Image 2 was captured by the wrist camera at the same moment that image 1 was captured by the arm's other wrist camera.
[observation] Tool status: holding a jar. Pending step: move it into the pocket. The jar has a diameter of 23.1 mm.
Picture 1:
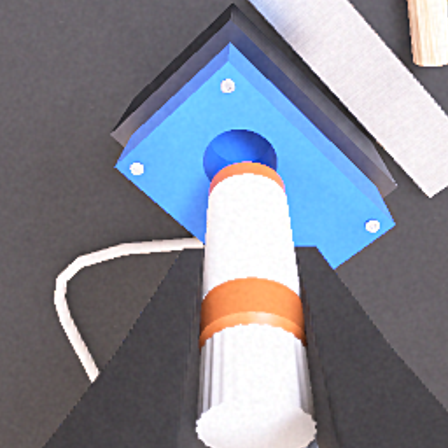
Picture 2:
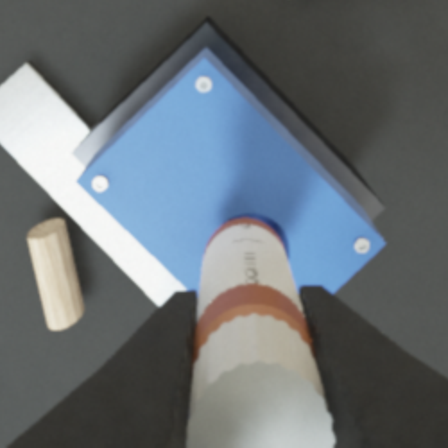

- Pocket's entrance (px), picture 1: (240, 163)
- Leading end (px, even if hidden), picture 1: (246, 186)
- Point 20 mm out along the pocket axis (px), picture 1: (239, 202)
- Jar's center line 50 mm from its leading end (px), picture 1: (253, 372)
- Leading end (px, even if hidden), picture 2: (244, 257)
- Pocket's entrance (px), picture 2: (249, 252)
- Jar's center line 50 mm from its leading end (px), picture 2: (256, 393)
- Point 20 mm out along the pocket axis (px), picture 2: (255, 300)
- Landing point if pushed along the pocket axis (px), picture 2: (242, 241)
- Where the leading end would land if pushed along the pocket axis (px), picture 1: (246, 172)
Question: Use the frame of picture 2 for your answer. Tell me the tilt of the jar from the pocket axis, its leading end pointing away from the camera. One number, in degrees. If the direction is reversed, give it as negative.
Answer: 10.1
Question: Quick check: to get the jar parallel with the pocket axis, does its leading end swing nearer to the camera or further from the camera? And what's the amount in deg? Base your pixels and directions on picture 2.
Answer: Nearer, 10.1°
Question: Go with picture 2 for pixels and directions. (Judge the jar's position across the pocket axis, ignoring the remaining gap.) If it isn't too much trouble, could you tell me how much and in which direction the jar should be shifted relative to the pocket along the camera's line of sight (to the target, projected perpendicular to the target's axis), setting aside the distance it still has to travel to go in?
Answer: 3.6 mm away from the camera
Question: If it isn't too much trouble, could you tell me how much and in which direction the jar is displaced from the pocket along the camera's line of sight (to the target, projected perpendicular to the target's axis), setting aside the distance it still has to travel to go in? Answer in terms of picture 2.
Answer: 3.6 mm toward the camera
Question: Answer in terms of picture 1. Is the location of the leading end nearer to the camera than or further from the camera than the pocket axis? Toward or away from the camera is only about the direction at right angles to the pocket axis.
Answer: Further
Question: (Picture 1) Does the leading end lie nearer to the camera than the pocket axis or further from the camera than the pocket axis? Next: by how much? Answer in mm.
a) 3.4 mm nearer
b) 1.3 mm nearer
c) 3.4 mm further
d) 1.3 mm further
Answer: c
